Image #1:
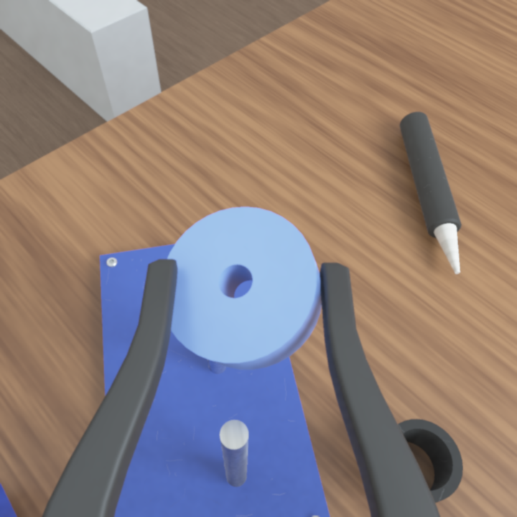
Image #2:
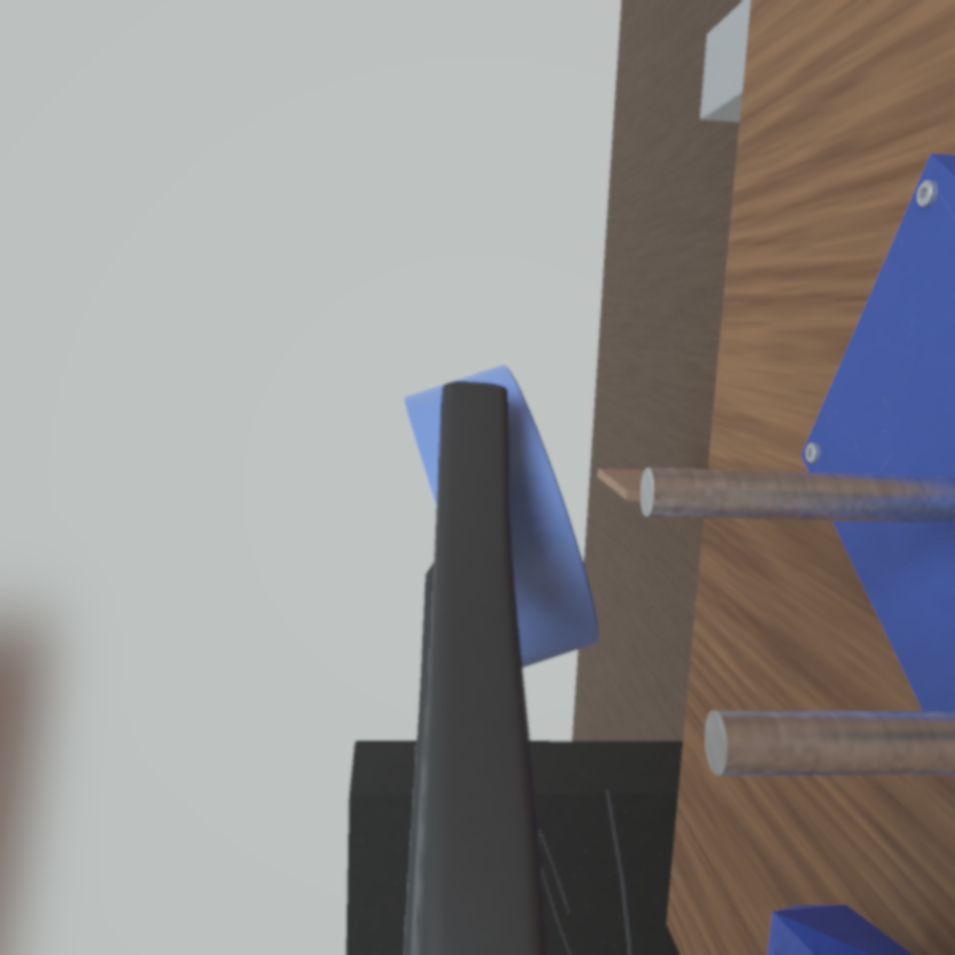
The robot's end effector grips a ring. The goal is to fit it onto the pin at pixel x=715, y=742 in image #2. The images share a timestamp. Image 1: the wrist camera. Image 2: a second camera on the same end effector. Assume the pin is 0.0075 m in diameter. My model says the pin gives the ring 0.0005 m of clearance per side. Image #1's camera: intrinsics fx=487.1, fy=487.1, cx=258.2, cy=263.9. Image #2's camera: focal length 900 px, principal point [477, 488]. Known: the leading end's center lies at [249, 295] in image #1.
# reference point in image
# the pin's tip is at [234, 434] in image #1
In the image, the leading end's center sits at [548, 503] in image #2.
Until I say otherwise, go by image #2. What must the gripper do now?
Tilt the ring's back end 19° up in the image and 7° towards the camera, pivoting on its leading end. Shift the ring 29.3 mm down in the image and 11.3 mm towards the camera. Then slide it straight on.
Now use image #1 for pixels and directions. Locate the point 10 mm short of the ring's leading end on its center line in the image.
[239, 285]
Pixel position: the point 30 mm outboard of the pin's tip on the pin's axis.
[232, 398]
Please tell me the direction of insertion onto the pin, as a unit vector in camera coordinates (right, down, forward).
[-0.03, 0.54, 0.84]
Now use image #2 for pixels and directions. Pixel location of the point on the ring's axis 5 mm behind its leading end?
[513, 515]
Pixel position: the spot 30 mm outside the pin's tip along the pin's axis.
[461, 742]
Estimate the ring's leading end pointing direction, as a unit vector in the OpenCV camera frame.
[0.95, -0.32, 0.02]
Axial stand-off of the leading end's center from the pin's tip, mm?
18.0 mm
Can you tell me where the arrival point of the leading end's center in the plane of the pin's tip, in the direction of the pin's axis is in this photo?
[680, 506]
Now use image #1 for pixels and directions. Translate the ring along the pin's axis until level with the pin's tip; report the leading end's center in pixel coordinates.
[248, 325]
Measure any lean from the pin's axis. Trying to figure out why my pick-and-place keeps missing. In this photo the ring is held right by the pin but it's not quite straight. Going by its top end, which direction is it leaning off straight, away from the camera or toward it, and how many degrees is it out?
Toward the camera, 14°
